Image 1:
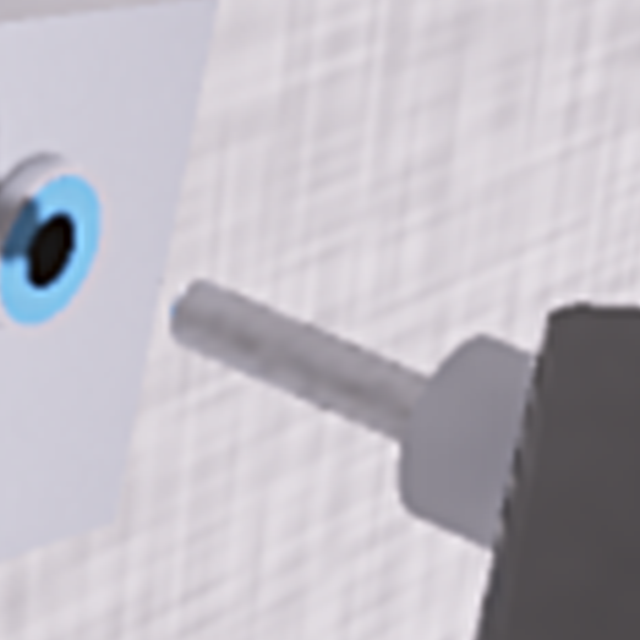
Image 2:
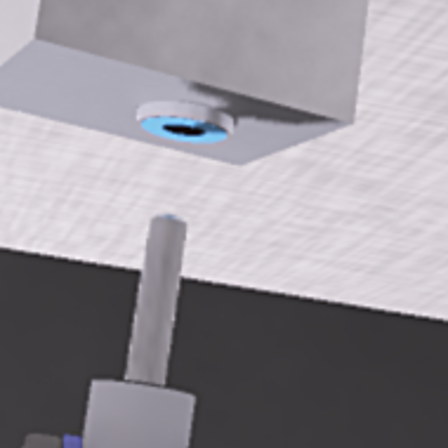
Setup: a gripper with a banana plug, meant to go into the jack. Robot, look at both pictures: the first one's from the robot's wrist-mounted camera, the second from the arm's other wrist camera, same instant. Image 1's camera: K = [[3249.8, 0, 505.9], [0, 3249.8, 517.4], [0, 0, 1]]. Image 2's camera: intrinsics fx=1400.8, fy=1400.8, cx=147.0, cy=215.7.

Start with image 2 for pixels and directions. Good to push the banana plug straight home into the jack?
Yes. It's lined up and straight, so guide it straight in.

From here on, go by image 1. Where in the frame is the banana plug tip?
x=183, y=308

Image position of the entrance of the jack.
x=50, y=250

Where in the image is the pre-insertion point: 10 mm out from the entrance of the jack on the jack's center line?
x=191, y=311

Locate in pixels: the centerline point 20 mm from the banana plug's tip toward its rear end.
x=484, y=440

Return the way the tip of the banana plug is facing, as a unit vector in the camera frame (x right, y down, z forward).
[-0.83, -0.37, 0.41]

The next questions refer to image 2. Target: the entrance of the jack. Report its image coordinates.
x=183, y=129

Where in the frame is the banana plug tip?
x=169, y=216

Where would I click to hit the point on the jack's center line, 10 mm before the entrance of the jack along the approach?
x=170, y=222

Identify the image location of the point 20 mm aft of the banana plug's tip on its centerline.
x=140, y=409

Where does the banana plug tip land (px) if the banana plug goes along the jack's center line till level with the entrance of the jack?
x=182, y=129

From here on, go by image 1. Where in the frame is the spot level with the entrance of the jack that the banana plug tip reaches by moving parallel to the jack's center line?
x=52, y=251

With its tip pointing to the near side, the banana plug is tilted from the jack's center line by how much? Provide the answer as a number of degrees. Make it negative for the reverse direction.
+0.2
